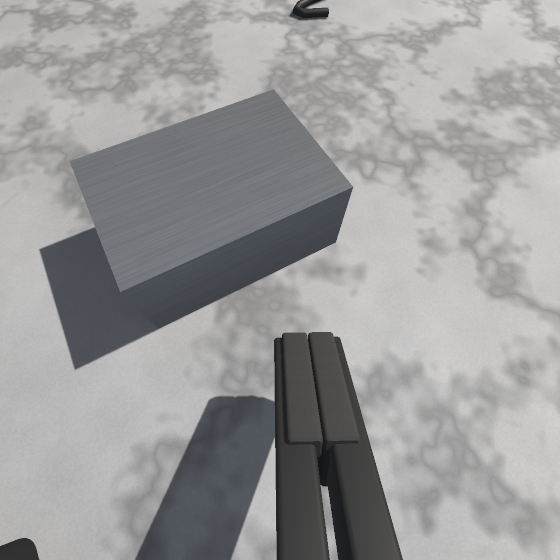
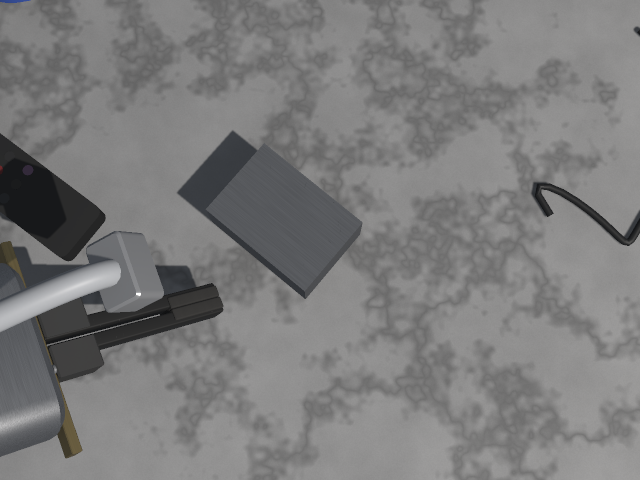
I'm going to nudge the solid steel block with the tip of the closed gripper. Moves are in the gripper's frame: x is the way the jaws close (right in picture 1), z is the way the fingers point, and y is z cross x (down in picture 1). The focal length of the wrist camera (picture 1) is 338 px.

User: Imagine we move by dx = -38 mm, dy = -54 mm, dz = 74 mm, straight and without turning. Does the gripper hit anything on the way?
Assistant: Yes.

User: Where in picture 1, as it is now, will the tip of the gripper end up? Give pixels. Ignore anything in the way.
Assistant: (203, 135)

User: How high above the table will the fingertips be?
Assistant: 25 mm

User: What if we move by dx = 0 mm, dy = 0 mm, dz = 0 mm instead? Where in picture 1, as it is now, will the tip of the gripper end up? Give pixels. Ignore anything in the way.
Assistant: (305, 353)
